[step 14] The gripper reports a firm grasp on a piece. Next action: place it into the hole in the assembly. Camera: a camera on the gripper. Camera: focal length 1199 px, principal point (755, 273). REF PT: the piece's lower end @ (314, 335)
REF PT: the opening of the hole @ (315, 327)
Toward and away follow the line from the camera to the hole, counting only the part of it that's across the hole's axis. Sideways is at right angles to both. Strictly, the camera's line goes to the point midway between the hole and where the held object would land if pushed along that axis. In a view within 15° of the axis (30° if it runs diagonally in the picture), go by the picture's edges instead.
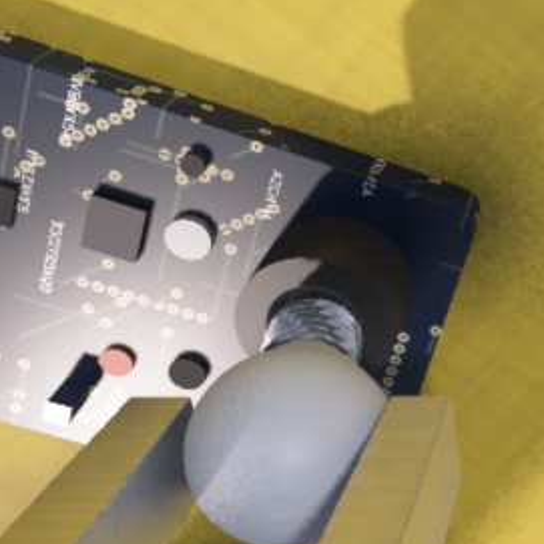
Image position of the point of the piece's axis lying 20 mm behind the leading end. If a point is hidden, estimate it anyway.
(301, 405)
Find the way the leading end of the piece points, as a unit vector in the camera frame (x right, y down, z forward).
[-0.23, -0.44, 0.87]
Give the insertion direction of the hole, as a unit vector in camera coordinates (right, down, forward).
[-0.07, -0.45, 0.89]
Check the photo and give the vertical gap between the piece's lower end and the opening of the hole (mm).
1.2
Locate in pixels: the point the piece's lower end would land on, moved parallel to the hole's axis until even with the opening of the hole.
(316, 331)
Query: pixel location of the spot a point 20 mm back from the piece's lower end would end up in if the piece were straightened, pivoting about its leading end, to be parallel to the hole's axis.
(277, 408)
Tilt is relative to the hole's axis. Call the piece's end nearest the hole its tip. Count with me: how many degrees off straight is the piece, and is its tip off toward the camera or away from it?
5.1 degrees, away from the camera.
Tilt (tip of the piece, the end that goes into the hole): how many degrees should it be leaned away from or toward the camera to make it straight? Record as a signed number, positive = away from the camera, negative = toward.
-5.1°
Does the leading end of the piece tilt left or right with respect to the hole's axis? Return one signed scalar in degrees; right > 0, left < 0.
-7.8
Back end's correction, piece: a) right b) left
b
